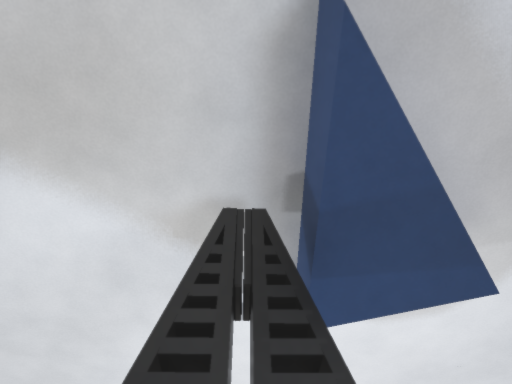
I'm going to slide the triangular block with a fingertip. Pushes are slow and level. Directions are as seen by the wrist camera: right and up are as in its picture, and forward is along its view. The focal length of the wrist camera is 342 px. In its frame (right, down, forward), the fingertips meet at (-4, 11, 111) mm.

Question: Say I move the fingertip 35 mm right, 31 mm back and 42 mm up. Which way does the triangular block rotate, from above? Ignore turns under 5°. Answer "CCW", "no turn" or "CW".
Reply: CW
